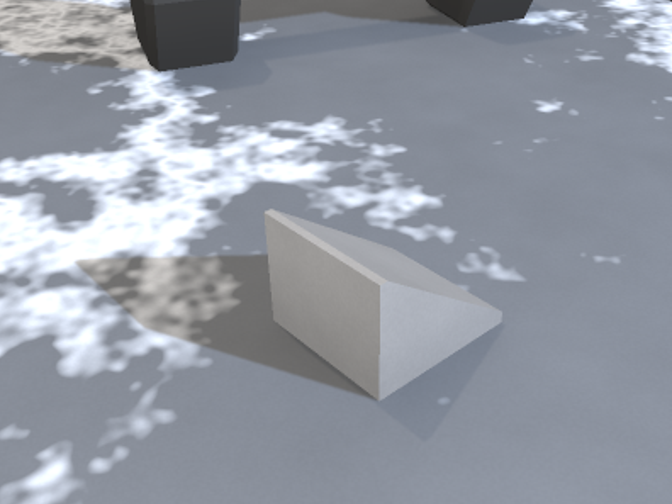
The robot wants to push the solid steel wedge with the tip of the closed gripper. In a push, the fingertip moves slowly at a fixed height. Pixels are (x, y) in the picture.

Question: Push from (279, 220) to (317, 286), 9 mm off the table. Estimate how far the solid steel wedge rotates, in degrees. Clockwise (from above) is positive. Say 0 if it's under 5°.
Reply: -29
